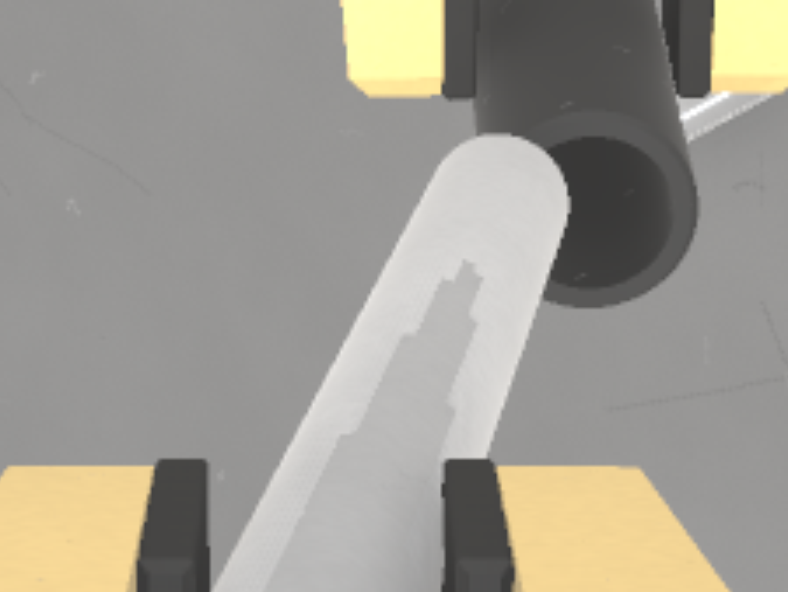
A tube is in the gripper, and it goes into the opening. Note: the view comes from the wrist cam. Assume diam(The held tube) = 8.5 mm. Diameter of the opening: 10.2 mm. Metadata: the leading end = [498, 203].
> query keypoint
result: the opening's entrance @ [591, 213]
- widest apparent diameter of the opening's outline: 165 px
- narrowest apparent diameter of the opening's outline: 151 px
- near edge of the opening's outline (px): [582, 137]
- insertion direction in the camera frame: [-0.05, -0.48, 0.88]
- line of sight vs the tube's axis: 13.5°
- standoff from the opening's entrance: 3.0 mm
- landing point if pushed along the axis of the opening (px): [496, 183]
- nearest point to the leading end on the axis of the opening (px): [594, 233]

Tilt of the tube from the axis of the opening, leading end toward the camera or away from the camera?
away

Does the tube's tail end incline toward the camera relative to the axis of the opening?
yes

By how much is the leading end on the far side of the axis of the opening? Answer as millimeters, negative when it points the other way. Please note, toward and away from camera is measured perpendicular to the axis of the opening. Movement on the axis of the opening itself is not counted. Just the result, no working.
-2.8

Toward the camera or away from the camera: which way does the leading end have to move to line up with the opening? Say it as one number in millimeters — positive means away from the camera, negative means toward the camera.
2.8

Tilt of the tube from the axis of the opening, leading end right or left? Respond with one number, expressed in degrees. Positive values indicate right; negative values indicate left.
6.2
